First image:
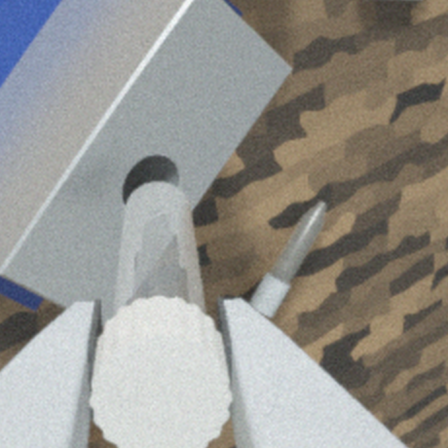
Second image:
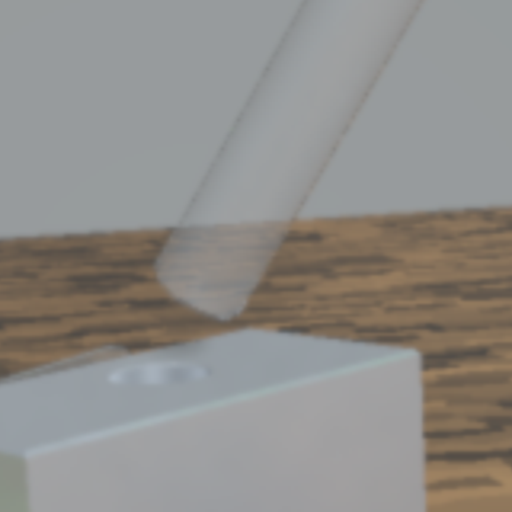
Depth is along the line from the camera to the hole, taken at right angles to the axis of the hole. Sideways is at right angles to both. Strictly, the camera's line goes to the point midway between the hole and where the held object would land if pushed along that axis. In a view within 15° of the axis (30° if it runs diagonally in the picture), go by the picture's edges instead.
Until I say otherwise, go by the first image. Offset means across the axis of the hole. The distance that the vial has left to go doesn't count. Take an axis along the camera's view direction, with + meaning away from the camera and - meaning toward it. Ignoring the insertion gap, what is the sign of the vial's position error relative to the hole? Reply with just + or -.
-
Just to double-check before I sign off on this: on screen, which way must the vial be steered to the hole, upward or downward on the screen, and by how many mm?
Upward, 4.2 mm
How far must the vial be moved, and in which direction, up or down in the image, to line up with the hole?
4.2 mm up
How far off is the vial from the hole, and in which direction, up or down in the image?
4.2 mm down
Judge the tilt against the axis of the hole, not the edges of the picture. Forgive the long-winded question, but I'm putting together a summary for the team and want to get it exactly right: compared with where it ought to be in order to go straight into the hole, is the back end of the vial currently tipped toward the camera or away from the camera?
Toward
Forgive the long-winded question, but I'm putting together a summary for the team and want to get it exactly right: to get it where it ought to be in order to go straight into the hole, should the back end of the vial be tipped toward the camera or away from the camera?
Away
